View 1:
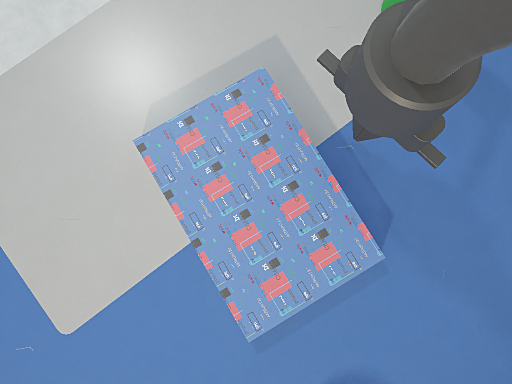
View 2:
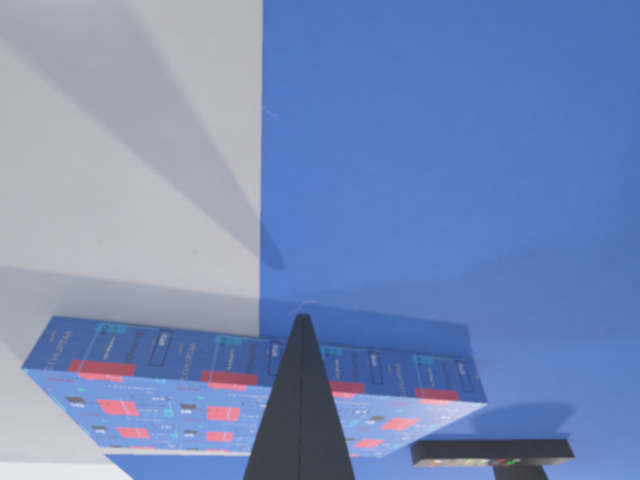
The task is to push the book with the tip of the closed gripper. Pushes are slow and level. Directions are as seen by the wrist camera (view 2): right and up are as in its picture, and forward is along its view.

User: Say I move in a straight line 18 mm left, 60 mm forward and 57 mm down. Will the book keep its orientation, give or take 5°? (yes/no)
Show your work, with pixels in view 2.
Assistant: The push goes from (303, 316) to (277, 390).
In view 2, it goes mostly down.
The center of mass is at (267, 408).
The push's line passes through the center of mass.
Pushing down, through the center of mass, slides it with almost no turn.
Answer: yes
